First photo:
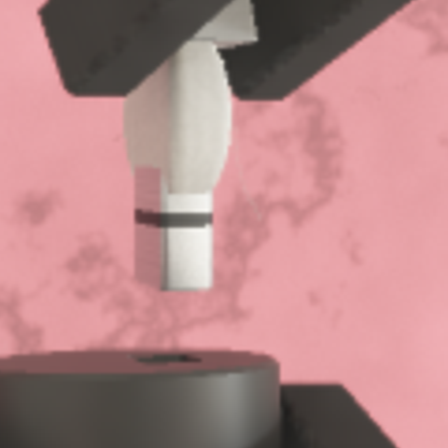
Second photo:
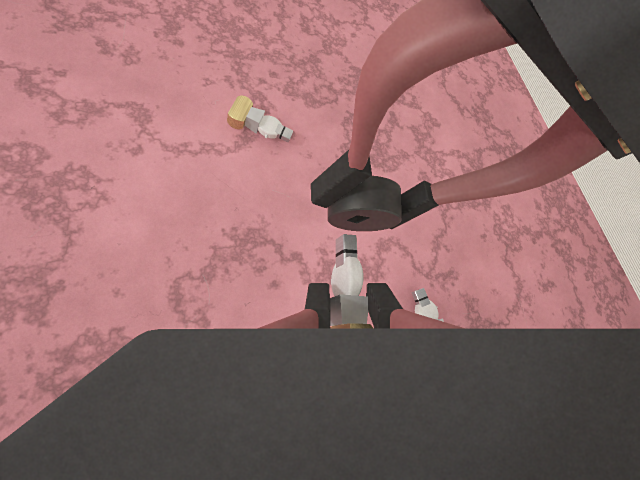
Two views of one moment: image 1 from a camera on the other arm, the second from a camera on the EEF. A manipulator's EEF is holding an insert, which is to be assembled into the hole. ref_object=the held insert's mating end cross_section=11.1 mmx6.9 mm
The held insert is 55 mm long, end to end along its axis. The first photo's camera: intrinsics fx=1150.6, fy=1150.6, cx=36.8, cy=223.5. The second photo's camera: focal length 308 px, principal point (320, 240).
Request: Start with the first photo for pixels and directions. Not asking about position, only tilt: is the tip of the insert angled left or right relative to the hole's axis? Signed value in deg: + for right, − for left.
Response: -1.9
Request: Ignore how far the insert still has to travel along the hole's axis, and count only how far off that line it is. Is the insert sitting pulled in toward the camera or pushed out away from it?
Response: Pushed out away from the camera, 6.6 mm.
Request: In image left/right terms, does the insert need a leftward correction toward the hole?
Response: Yes
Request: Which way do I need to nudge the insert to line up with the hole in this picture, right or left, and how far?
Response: Left, 1.2 mm
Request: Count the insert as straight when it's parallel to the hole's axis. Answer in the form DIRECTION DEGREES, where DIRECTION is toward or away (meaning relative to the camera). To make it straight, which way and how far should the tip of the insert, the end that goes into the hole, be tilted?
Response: toward 5.9
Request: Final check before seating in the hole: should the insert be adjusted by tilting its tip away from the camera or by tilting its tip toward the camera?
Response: It should be adjusted by tilting its tip 5.9° toward the camera.
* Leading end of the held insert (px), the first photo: (173, 285)
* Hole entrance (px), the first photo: (166, 358)
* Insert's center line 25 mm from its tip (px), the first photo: (174, 78)
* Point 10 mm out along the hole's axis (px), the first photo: (163, 272)
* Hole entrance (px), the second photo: (357, 219)
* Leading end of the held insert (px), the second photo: (345, 237)
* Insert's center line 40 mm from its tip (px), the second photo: (347, 323)
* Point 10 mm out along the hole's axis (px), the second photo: (357, 239)
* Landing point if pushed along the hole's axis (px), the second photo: (345, 221)
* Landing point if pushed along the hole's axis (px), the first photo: (176, 354)
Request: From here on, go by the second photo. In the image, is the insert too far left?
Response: Yes
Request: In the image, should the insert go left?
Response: No
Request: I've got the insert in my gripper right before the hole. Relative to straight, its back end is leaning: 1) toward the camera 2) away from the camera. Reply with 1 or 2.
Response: 1
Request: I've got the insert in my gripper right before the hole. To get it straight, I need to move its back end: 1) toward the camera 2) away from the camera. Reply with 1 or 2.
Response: 2
